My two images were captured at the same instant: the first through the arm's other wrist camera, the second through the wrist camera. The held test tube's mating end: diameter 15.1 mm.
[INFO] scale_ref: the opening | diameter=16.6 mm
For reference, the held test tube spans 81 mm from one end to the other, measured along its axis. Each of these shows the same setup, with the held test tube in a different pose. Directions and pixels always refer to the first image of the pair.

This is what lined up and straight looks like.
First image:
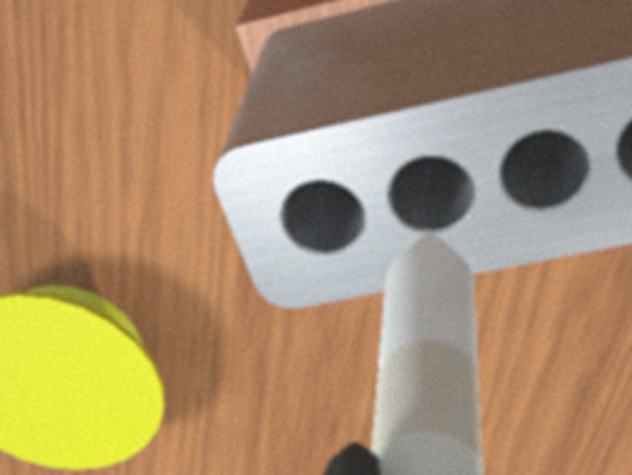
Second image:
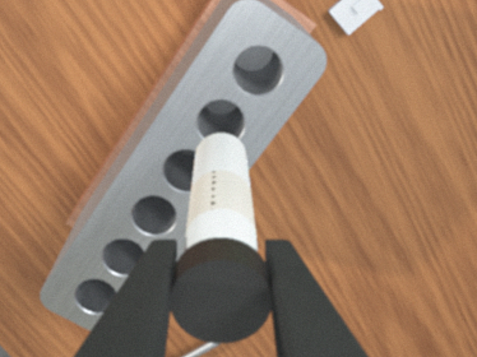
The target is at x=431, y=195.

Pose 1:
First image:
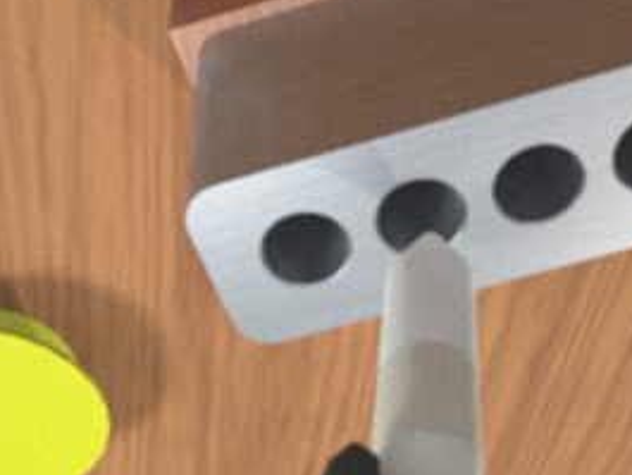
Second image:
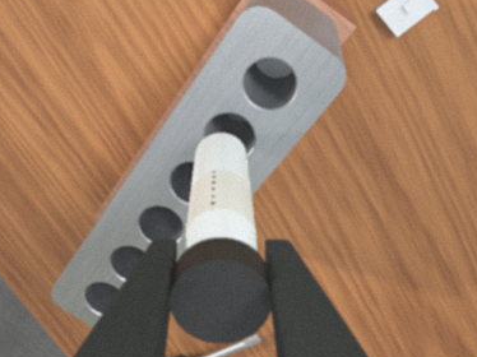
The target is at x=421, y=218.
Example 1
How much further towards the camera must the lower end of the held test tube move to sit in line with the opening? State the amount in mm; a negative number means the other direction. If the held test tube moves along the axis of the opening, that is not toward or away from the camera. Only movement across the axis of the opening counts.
2
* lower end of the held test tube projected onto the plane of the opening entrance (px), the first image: x=427, y=226
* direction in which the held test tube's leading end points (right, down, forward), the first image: [0.04, -0.63, 0.78]

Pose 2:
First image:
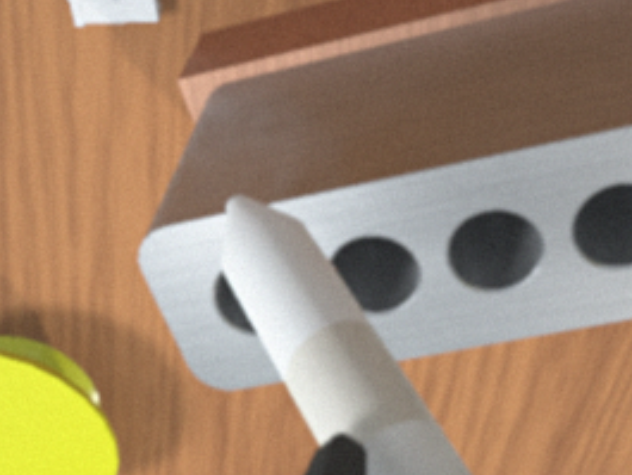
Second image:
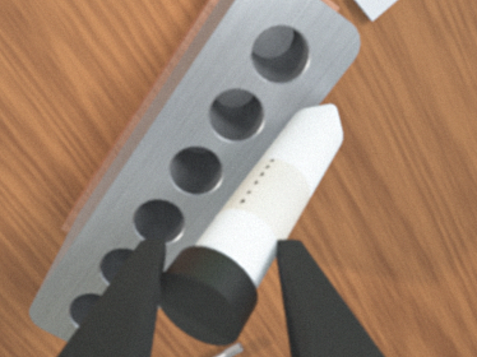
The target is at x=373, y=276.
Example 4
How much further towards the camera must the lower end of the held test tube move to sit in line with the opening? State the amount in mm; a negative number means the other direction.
-11
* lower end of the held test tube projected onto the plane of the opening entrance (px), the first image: x=240, y=195
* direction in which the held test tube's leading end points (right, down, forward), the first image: [-0.44, -0.67, 0.60]

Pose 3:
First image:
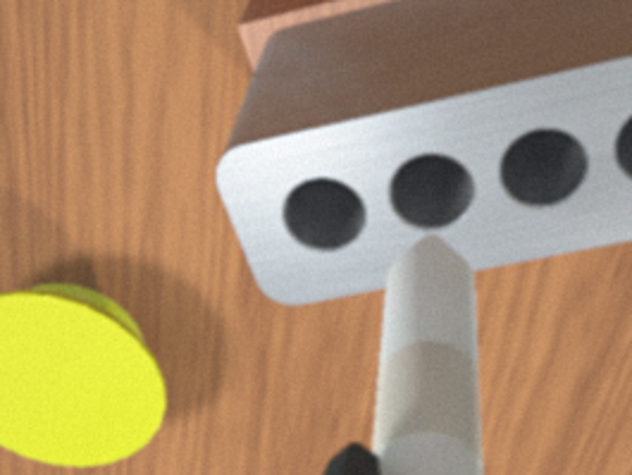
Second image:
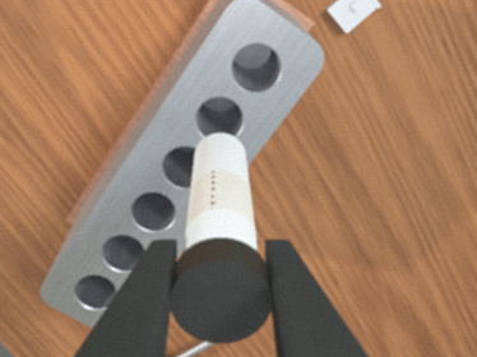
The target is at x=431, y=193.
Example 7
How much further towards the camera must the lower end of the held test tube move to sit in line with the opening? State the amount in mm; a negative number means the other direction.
0
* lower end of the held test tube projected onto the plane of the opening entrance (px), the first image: x=432, y=191
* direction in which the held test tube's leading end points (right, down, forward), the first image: [0.04, -0.62, 0.78]
